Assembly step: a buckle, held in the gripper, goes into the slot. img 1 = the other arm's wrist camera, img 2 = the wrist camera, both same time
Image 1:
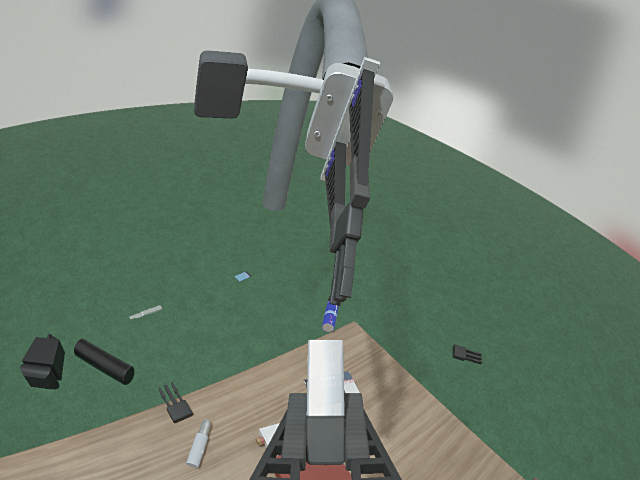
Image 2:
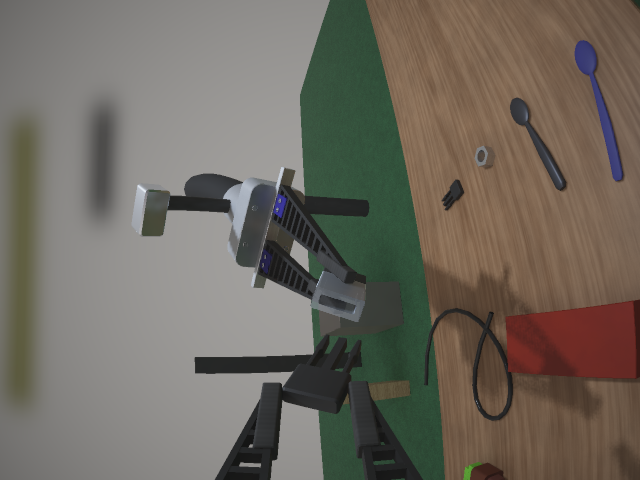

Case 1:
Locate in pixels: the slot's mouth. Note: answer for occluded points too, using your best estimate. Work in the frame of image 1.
(325, 351)
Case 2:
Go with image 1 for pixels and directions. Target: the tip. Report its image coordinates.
(339, 300)
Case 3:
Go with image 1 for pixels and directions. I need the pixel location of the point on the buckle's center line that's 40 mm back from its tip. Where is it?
(348, 228)
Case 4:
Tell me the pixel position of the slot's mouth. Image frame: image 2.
(337, 304)
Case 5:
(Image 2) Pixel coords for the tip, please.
(343, 341)
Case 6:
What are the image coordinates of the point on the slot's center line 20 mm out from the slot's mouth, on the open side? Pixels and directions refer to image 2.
(334, 318)
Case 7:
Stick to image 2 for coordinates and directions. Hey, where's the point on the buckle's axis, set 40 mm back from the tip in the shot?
(316, 388)
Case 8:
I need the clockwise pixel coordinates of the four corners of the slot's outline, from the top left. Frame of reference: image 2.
(320, 293), (357, 305), (353, 314), (317, 303)
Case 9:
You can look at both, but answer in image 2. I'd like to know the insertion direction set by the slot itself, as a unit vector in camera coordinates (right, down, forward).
[0.12, -0.23, 0.97]
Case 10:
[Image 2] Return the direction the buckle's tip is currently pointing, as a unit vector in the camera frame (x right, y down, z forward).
[0.32, -0.29, 0.90]
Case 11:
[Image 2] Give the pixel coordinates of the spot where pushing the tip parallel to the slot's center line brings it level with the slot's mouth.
(346, 318)
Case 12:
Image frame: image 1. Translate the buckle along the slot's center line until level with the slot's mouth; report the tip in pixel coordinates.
(340, 356)
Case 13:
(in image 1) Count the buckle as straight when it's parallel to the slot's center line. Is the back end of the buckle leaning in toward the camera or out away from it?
toward
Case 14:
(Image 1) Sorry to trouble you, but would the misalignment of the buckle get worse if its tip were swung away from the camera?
Yes
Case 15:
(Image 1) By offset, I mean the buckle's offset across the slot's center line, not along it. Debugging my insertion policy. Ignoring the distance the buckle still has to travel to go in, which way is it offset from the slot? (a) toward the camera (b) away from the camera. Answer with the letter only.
b
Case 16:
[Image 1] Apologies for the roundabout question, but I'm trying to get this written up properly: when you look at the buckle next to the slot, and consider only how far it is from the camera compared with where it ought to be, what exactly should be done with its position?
Move it closer to the camera
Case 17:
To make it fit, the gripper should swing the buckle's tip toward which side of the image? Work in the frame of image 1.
Right
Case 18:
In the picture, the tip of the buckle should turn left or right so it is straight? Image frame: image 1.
right
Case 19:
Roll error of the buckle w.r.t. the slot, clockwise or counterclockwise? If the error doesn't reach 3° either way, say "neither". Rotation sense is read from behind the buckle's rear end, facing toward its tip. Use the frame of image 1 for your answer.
counterclockwise
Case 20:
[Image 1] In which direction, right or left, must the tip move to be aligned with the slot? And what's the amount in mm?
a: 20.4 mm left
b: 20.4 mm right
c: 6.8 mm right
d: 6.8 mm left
d
